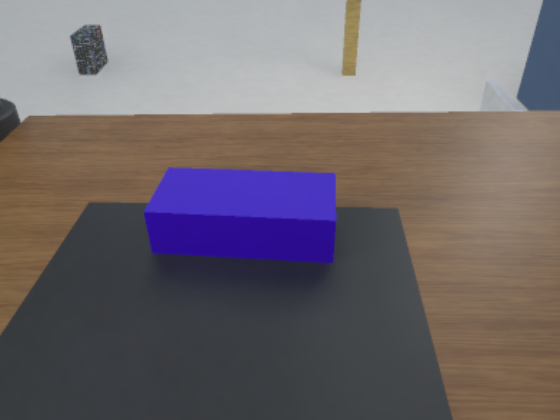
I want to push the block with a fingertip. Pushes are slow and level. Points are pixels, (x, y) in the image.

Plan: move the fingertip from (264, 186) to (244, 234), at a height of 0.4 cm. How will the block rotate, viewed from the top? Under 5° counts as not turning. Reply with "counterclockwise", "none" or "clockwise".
none
